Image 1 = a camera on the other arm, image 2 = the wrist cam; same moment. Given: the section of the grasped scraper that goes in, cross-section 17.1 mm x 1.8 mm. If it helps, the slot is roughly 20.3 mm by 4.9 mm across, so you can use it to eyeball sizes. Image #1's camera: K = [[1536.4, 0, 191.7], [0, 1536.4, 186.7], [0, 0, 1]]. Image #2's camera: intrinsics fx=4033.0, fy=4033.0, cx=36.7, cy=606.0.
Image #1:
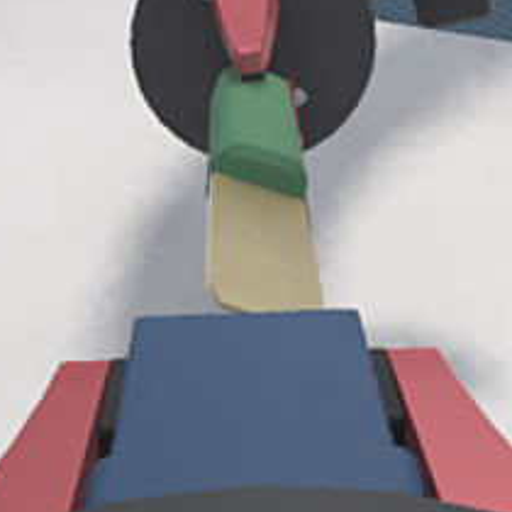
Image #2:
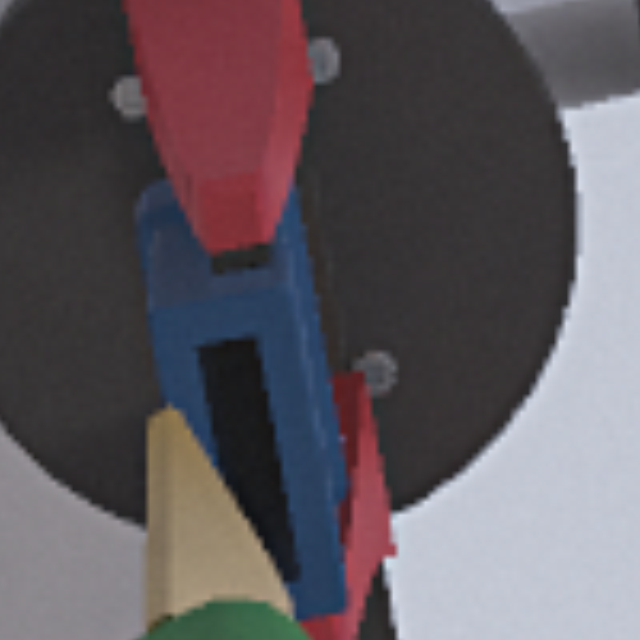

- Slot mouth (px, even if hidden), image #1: [247, 357]
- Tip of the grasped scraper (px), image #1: [267, 320]
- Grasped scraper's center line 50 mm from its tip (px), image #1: [259, 219]
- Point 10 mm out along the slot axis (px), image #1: [246, 330]
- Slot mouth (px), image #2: [249, 463]
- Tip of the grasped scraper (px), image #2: [219, 487]
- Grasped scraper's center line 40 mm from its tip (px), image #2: [226, 619]
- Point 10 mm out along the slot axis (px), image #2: [250, 490]
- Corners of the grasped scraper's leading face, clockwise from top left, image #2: [168, 416], [178, 410], [269, 558], [259, 564]
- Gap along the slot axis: 19 mm
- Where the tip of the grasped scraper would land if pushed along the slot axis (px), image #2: [217, 434]
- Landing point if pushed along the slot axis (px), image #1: [271, 372]

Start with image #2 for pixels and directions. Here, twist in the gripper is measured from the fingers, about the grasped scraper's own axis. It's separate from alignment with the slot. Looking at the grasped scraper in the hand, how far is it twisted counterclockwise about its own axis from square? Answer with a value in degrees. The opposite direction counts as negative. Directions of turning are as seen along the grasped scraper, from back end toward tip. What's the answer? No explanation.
28

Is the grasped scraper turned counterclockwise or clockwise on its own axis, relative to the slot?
Counterclockwise

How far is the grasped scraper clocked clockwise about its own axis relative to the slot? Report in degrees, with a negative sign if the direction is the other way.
-21

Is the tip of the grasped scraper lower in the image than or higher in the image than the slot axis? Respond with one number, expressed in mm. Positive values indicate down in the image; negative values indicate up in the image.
-2

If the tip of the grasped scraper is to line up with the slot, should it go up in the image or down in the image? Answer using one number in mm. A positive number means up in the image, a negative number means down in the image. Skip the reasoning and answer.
-2
